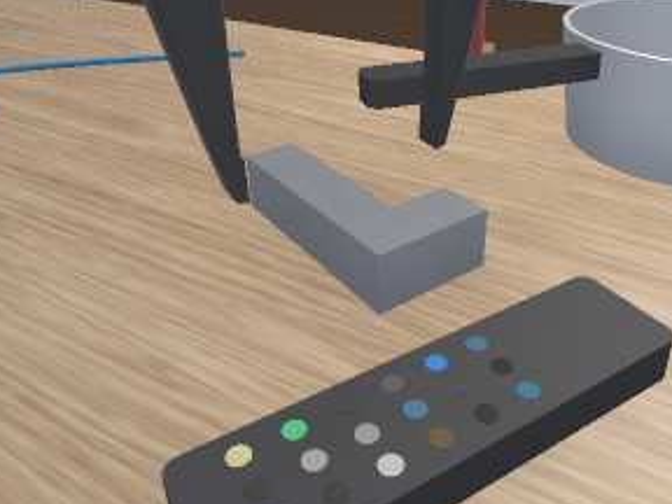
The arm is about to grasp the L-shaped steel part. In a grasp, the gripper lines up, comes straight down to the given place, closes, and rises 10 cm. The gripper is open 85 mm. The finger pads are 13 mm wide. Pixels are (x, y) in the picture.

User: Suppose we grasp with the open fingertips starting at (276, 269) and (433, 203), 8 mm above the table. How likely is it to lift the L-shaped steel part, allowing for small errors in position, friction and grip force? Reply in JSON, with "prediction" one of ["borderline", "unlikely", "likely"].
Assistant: {"prediction": "likely"}
